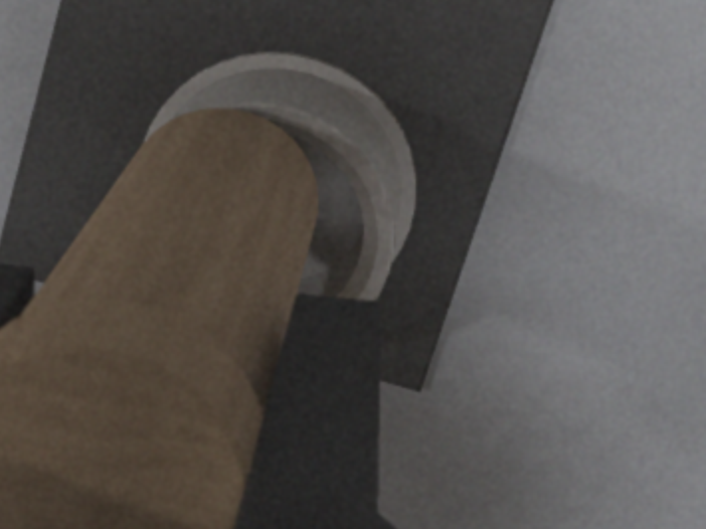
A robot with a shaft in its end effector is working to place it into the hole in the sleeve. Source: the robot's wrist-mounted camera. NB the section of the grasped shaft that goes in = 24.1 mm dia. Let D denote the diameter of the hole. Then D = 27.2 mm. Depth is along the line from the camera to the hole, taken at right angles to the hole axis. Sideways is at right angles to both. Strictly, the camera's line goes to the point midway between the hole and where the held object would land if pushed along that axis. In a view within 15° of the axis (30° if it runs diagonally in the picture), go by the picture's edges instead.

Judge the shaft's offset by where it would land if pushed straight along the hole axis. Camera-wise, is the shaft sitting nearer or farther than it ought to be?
nearer

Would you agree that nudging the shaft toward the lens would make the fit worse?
Yes

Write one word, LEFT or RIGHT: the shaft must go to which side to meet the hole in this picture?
RIGHT

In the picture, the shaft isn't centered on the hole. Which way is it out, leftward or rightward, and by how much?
Leftward, 5.9 mm

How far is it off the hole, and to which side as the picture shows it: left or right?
5.9 mm to the left
